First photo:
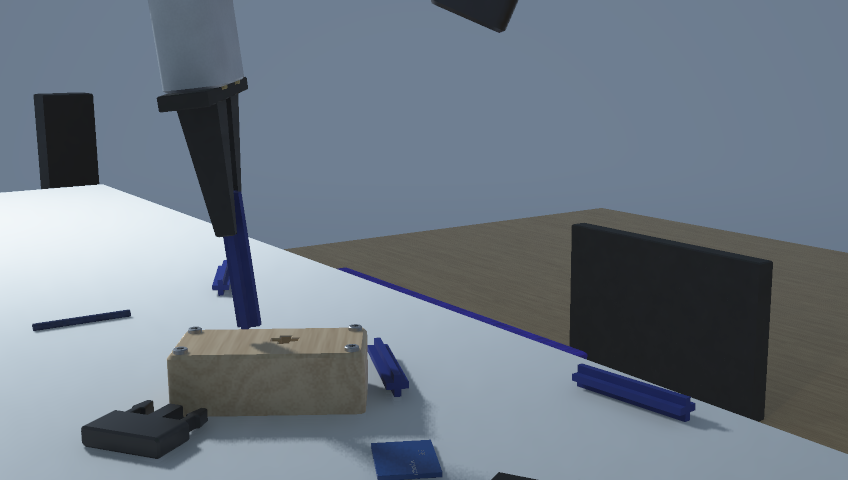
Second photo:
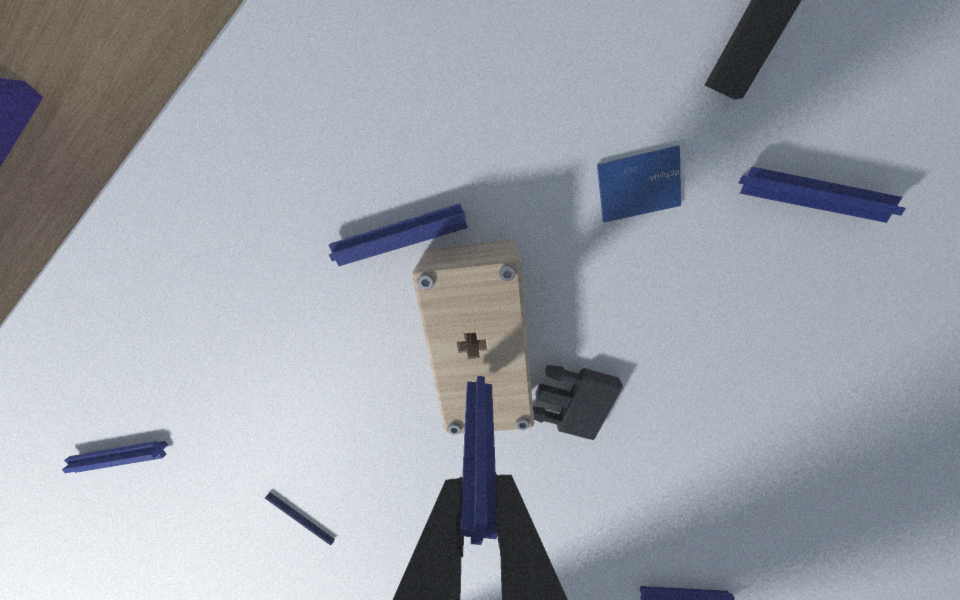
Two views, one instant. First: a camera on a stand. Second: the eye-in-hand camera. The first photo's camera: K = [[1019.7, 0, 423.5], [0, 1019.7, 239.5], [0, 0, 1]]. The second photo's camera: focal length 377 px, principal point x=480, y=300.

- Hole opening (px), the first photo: x=284, y=339
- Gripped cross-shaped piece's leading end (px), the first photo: x=249, y=325
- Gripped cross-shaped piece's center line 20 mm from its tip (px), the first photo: x=242, y=282
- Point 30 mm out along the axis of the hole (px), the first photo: x=282, y=274
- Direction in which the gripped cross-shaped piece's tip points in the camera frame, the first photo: [0.11, 0.97, 0.21]
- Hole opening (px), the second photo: x=472, y=345
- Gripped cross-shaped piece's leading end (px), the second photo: x=479, y=385
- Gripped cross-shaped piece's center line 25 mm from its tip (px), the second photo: x=479, y=433
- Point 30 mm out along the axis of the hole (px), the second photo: x=468, y=389
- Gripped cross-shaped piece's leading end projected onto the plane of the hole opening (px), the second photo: x=479, y=375
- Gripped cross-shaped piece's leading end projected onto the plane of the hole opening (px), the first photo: x=250, y=340
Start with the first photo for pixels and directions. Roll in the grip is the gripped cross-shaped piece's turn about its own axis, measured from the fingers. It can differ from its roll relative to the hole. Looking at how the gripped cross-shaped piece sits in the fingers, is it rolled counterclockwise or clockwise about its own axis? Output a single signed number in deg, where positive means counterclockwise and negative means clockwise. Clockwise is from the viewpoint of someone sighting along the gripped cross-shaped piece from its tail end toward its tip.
-16
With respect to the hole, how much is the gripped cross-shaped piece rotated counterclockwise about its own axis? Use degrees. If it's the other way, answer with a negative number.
-16
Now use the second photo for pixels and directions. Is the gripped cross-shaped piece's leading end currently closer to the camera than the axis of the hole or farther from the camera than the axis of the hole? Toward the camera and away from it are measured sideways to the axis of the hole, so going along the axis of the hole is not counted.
Farther
